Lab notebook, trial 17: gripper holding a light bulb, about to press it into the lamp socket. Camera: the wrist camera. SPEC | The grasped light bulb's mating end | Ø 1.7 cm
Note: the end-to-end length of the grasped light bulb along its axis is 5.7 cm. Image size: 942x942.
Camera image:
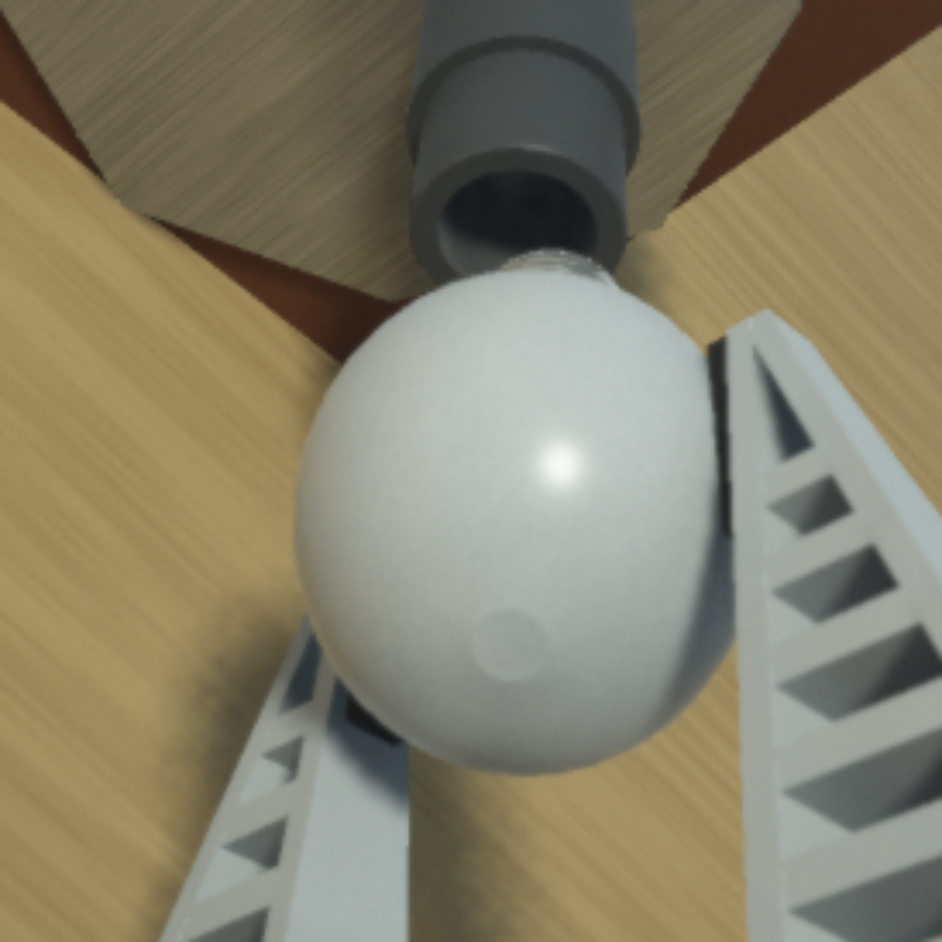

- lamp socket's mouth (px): (517, 234)
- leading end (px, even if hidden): (551, 323)
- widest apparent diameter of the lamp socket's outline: 159 px
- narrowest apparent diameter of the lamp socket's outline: 124 px
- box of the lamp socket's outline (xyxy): [438, 170, 597, 295]
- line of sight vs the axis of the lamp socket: 40°
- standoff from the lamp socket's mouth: 9.6 mm
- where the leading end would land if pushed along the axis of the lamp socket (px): (553, 261)
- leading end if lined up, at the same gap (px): (514, 295)

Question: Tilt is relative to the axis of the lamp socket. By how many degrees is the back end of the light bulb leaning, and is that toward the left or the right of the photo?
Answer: 3°, toward the left.

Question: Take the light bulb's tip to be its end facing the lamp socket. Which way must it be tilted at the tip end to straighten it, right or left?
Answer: left

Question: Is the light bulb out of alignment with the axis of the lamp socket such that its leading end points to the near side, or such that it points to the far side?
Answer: far side

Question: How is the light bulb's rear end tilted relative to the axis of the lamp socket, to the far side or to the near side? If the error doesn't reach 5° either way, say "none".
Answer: near side

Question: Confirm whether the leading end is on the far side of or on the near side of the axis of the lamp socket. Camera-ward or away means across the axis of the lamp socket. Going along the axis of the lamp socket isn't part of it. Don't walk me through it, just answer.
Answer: far side

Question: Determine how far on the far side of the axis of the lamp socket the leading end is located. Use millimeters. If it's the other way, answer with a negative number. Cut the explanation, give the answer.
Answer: 3.6

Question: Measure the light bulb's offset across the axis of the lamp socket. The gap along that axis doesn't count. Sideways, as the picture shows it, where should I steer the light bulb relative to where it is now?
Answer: Further left

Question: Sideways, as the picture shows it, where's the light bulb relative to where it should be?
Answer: Too far right
